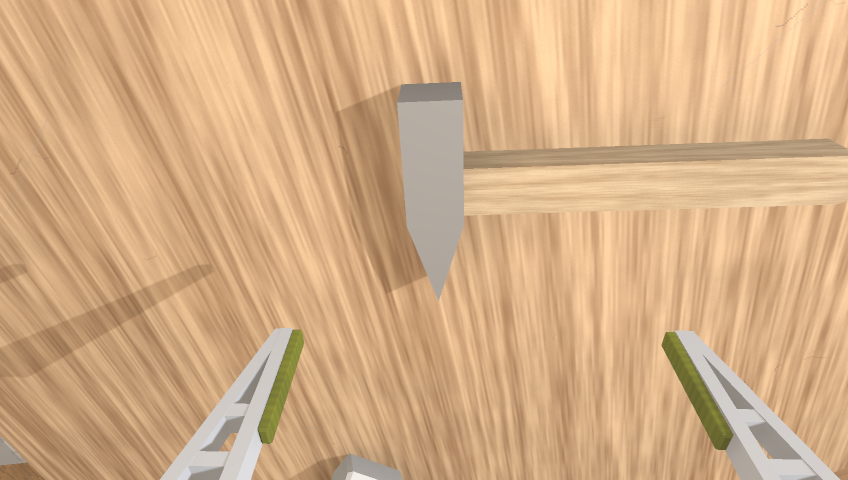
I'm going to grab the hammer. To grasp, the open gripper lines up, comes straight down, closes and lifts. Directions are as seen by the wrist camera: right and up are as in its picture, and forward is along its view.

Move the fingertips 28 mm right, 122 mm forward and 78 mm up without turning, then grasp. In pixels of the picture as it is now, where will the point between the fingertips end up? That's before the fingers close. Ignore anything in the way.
(510, 125)

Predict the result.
A finger hits the hammer on the way in.

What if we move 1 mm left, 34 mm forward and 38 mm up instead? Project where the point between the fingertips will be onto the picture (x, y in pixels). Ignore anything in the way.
(465, 191)

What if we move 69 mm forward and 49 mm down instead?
(460, 431)
